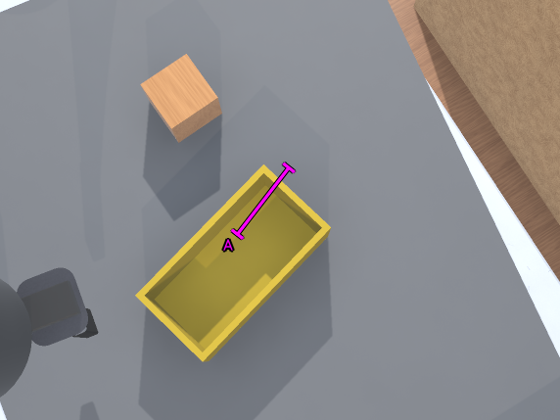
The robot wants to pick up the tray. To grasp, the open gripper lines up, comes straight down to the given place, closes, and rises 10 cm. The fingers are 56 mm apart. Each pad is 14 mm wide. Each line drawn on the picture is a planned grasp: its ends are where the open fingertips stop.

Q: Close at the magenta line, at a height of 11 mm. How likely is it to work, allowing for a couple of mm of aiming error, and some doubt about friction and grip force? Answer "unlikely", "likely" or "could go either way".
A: likely
